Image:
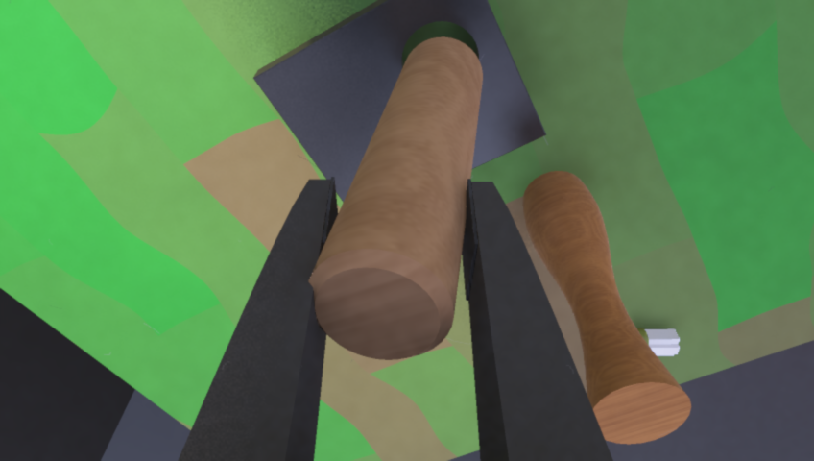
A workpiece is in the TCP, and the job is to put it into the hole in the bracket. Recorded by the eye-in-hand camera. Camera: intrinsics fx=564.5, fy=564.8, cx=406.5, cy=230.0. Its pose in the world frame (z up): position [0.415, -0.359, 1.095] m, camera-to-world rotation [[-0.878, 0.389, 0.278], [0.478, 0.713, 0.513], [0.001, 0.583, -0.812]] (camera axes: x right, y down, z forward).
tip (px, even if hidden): (443, 74)
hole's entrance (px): (440, 61)
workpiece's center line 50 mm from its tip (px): (421, 152)
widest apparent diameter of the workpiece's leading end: 66 px
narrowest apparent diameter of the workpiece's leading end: 63 px
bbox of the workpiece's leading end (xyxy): [410, 41, 476, 105]
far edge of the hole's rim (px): (445, 97)
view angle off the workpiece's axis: 21.5°
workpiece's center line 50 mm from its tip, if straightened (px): (454, 151)
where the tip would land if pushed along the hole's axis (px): (441, 66)

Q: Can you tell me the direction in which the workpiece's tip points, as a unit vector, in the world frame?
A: [-0.14, 0.06, -0.99]

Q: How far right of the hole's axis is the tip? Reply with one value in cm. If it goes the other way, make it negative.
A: 0.03

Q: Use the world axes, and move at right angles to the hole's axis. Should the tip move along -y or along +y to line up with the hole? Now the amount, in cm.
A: -y, 0.18 cm

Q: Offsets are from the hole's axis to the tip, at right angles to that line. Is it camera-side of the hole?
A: No.

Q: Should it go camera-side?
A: Yes.

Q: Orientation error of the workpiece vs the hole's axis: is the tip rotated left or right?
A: right

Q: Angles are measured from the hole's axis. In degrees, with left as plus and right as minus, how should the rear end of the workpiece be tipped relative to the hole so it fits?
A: -8.8°

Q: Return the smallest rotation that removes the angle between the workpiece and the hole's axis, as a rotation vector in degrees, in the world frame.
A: [-4, -8, 0]
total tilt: 8.9°
